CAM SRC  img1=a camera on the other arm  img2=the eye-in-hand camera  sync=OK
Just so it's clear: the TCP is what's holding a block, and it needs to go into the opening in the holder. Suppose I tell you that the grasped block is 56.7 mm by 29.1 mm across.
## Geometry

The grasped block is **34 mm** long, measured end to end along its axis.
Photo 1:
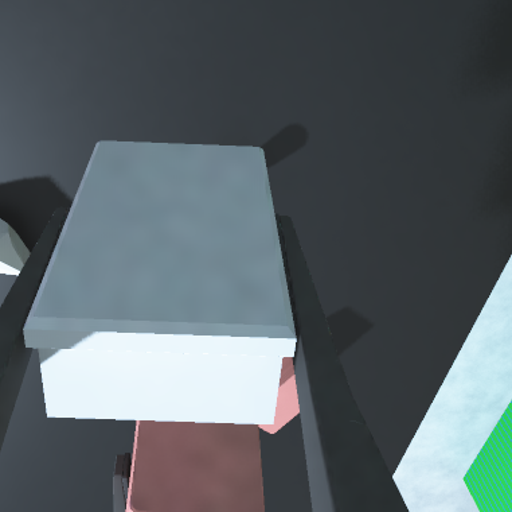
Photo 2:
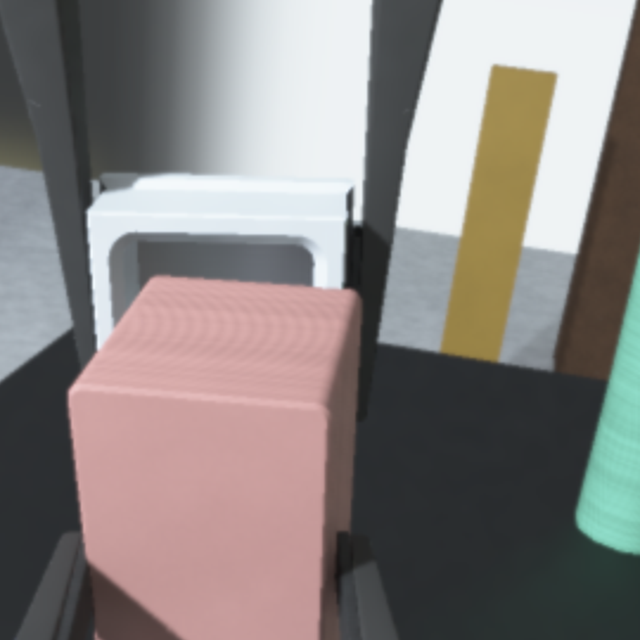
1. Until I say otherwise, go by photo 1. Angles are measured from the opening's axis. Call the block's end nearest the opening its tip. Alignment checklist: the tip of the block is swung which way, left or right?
right

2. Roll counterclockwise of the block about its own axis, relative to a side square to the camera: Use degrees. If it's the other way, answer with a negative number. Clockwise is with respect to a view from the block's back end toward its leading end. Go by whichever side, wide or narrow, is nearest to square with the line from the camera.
-10.4

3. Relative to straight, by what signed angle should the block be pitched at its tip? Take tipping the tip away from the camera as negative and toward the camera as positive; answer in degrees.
-4.4°

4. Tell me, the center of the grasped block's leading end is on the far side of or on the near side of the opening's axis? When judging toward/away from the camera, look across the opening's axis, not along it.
near side

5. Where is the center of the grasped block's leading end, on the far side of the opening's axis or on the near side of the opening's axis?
near side
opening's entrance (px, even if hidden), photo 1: (171, 300)
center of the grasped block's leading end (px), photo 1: (200, 403)
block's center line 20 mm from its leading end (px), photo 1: (189, 451)
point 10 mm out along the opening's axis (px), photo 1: (170, 333)
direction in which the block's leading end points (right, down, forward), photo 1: [0.16, -0.81, -0.56]
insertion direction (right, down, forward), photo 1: [0.04, -0.87, -0.50]
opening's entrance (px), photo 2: (220, 415)
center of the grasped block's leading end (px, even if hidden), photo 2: (254, 465)
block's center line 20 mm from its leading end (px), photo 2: (227, 541)
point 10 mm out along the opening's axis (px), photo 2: (214, 440)
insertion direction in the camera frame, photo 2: [0.04, -0.49, 0.87]
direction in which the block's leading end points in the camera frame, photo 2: [0.15, -0.55, 0.82]
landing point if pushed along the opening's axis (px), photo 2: (265, 391)
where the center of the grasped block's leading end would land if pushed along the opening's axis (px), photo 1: (204, 315)
